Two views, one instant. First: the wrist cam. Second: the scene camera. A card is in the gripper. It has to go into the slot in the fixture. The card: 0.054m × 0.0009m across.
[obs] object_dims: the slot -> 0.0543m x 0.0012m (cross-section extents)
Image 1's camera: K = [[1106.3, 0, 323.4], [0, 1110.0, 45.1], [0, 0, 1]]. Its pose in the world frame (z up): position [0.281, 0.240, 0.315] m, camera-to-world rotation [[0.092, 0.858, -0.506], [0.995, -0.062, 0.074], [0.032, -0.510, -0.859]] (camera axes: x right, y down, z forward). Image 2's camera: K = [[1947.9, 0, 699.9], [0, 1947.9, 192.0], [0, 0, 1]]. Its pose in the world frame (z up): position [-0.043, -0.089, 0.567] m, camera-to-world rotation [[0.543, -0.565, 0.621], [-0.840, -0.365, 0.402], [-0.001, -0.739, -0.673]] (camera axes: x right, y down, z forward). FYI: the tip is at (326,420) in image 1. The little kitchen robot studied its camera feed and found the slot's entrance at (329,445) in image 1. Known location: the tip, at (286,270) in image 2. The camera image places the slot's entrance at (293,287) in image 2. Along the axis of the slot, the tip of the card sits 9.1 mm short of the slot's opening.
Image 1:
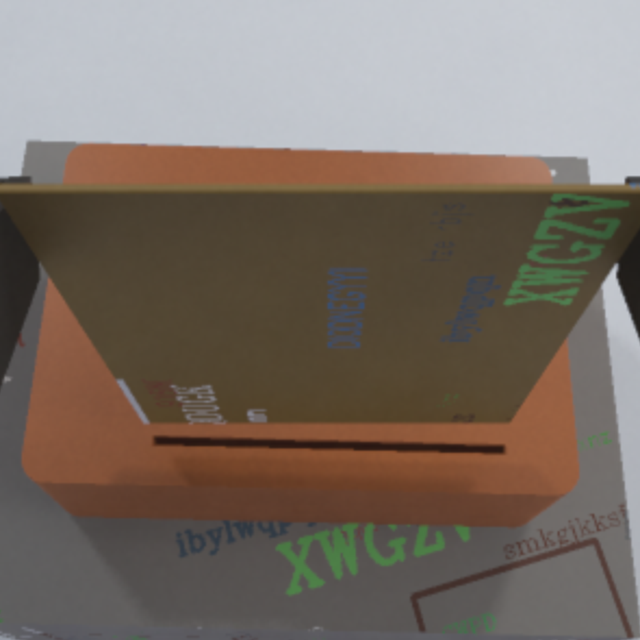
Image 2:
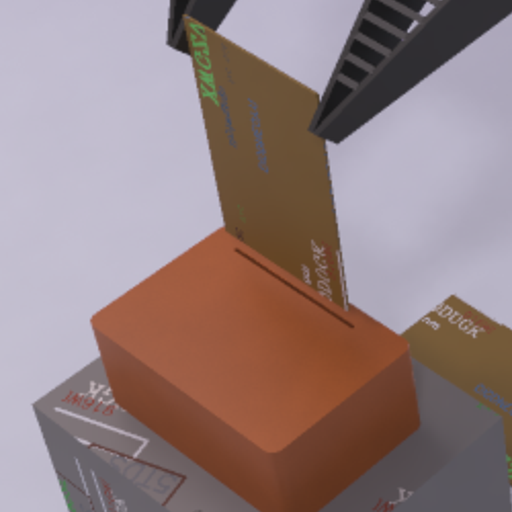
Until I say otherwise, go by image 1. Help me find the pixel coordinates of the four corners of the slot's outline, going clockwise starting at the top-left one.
(160,436), (497,445), (498,453), (159,444)

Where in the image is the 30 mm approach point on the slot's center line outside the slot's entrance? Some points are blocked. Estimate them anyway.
(337,398)

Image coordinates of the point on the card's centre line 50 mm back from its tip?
(327,319)

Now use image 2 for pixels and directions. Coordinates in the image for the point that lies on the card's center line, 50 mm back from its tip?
(265,149)

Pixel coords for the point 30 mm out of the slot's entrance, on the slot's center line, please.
(279,216)

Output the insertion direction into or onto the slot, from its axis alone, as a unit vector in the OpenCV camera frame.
[0.00, 0.74, 0.67]

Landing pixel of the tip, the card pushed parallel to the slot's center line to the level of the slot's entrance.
(290,291)

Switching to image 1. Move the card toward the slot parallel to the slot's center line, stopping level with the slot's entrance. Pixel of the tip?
(324,433)

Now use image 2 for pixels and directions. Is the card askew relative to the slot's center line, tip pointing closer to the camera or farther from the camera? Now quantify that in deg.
Farther, 1.5 deg

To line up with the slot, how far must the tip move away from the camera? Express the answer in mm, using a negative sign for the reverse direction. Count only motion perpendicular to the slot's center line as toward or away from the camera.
1.6

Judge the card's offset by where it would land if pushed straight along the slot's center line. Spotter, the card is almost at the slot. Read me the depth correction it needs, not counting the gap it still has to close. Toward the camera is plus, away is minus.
-1.6 mm

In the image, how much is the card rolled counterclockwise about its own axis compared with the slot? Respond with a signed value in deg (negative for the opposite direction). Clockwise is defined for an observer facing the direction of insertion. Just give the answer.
1.0

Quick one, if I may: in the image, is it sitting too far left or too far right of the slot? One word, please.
left

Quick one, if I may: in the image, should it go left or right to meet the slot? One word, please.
right

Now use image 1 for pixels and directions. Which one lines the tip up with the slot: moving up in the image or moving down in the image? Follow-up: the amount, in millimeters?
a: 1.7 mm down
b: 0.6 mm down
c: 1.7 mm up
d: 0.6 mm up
a

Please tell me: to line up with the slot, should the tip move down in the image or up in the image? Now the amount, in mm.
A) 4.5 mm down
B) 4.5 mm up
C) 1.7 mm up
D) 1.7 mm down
D
